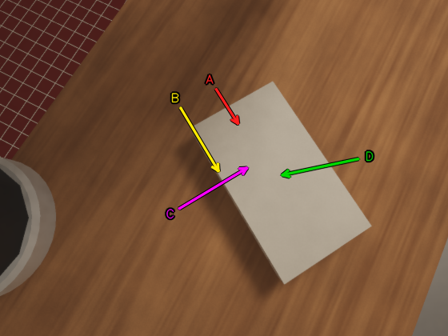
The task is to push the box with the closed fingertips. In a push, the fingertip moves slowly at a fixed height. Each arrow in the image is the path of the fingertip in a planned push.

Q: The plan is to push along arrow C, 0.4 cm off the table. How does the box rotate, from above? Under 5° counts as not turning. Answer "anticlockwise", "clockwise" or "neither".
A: clockwise
